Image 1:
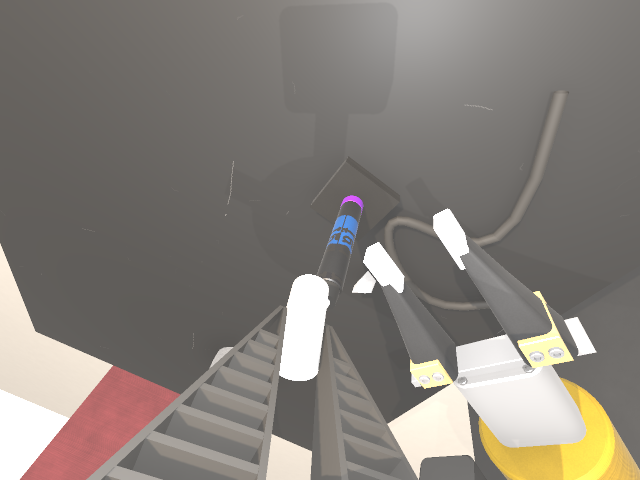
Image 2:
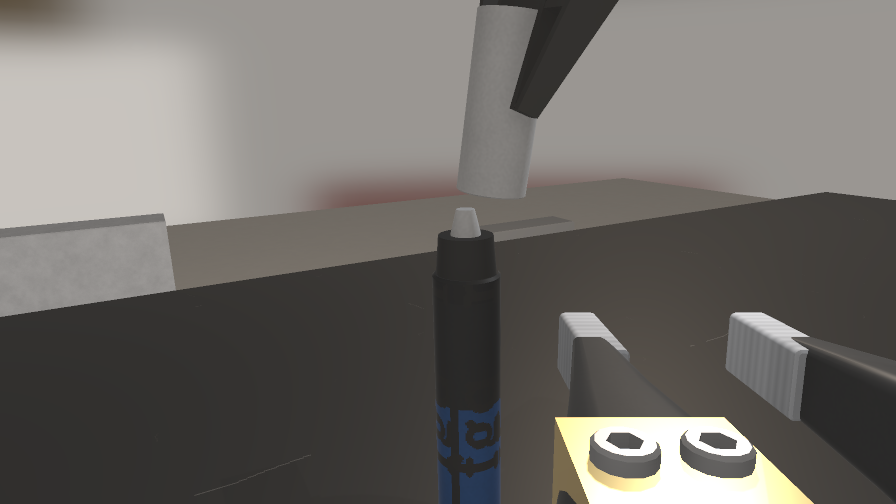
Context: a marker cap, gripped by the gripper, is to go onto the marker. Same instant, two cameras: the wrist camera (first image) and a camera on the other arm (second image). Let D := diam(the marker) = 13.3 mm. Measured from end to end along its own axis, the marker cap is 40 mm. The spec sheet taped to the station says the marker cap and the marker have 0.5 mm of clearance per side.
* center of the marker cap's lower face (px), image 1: x=310, y=288
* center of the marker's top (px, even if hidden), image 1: x=320, y=310
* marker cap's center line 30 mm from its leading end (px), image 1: x=299, y=343
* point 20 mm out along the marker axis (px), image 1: x=310, y=346
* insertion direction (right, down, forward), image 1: [0.23, -0.59, 0.77]
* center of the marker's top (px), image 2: x=465, y=208
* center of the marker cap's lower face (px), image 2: x=490, y=192
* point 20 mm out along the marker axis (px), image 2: x=464, y=112
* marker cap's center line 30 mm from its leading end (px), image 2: x=508, y=59
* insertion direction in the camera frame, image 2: [0.02, 0.97, 0.25]
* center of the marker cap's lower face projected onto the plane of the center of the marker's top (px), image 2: x=490, y=197
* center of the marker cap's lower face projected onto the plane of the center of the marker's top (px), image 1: x=311, y=286
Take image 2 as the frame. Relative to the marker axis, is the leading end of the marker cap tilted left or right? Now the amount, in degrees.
left, 8°
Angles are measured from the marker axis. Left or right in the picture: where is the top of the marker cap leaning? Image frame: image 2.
Right
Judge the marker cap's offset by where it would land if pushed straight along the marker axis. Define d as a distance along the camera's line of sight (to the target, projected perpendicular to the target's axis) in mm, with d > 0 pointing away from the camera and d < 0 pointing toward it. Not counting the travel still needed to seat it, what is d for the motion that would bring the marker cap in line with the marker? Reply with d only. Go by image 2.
-14.8
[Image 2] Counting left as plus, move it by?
5.7 mm
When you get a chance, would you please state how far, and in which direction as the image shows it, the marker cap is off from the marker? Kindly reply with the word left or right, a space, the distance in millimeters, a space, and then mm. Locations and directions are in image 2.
right 5.7 mm
